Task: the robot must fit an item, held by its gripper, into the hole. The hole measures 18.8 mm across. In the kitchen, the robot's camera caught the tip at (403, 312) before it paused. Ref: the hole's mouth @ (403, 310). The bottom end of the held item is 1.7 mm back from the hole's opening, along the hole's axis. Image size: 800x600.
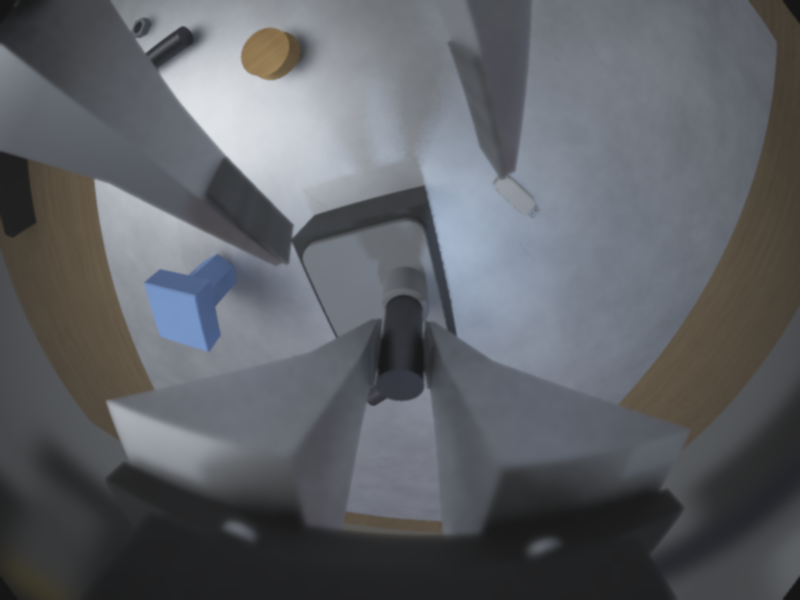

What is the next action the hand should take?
It's lined up and straight, so guide it straight in.

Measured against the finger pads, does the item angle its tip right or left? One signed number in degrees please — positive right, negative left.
0.1

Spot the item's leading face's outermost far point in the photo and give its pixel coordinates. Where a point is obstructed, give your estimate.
(403, 327)

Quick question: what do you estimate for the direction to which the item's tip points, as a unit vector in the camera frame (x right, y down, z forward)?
[0.04, -0.55, 0.84]

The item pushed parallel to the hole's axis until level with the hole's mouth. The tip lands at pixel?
(403, 310)

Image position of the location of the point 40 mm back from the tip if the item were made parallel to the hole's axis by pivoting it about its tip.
(401, 372)

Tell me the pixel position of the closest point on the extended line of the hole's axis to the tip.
(403, 312)

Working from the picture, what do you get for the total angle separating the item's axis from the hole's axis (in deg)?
0.1°
